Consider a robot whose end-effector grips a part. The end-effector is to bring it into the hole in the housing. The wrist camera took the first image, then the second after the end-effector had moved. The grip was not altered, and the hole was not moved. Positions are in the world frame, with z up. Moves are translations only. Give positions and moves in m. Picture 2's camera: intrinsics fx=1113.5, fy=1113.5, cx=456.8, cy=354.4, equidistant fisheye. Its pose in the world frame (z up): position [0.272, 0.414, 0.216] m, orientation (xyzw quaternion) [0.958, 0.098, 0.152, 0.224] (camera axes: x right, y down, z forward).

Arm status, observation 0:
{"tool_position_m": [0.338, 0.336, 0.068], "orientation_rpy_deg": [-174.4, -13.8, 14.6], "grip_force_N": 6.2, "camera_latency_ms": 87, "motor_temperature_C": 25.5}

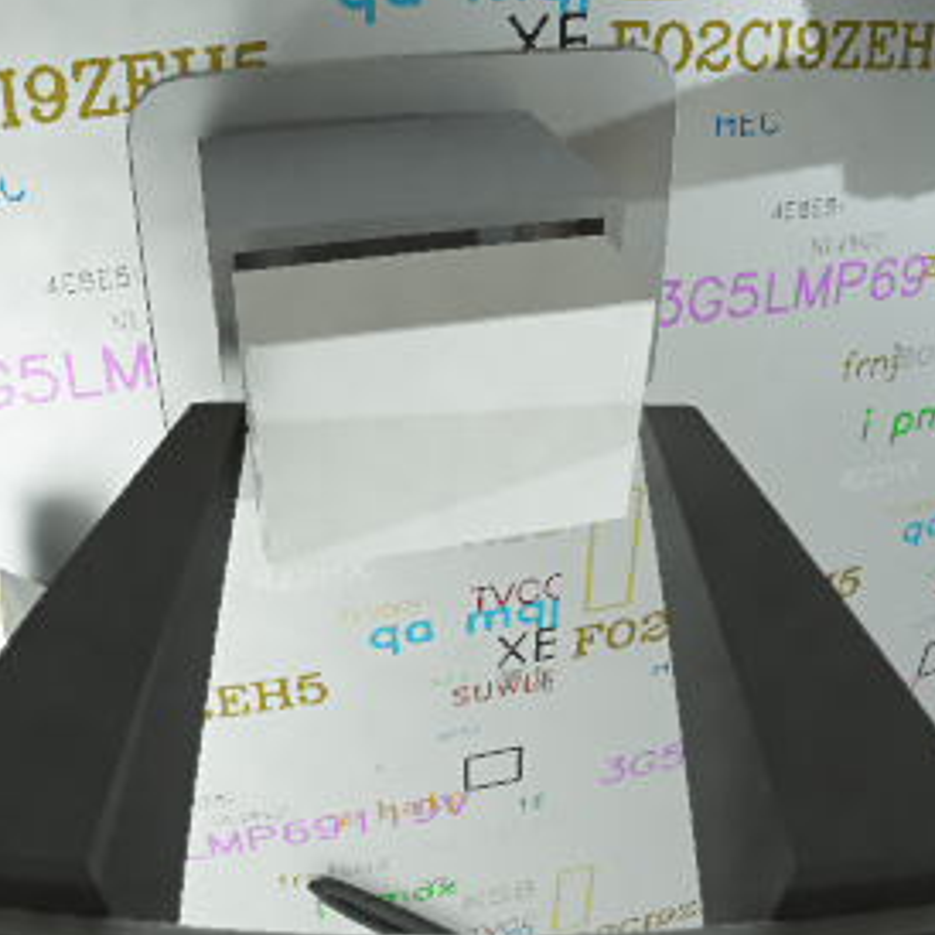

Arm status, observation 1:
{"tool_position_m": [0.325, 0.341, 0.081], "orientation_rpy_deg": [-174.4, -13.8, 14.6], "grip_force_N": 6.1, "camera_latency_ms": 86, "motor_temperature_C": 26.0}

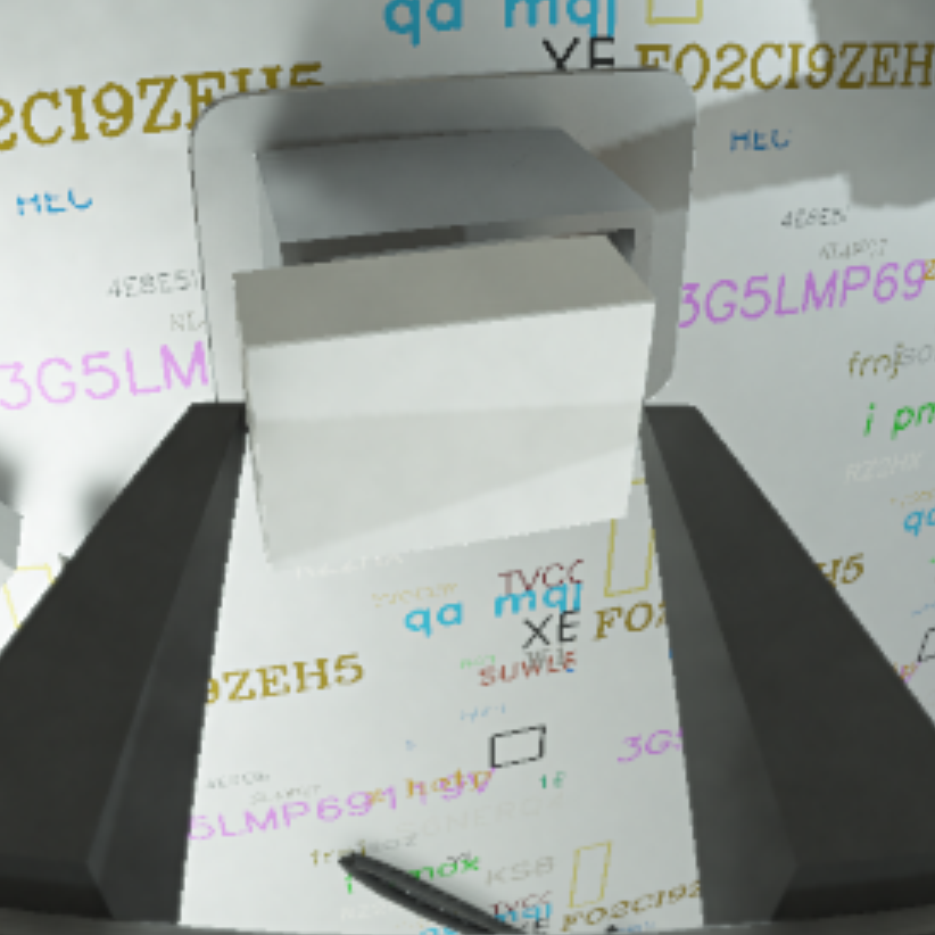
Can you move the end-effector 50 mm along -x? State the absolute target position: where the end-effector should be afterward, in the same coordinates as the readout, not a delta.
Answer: [0.275, 0.341, 0.081]

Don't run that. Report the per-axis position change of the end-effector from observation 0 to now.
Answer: [-0.013, 0.005, 0.013]
